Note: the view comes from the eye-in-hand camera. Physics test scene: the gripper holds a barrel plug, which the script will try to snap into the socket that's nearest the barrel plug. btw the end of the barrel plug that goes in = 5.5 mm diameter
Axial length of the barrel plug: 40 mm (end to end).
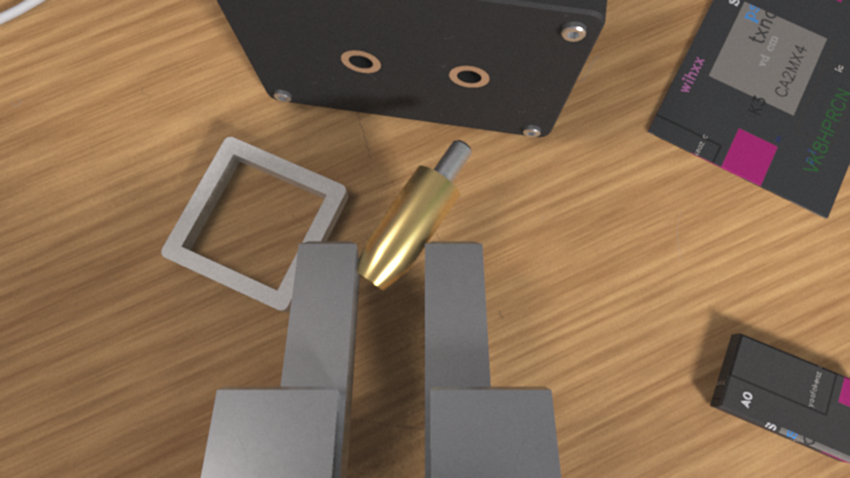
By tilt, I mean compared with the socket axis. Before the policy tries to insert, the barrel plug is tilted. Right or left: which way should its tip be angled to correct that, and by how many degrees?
Left, 25 degrees
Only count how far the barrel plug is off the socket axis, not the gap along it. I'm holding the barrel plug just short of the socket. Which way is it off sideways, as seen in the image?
Right.
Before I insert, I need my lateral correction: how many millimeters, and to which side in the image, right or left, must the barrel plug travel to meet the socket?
1 mm, left
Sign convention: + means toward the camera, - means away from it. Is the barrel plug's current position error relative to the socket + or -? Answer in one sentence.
The error is -.
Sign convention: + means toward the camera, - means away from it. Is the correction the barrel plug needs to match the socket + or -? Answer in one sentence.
The correction is +.
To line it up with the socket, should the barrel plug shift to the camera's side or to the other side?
the camera's side
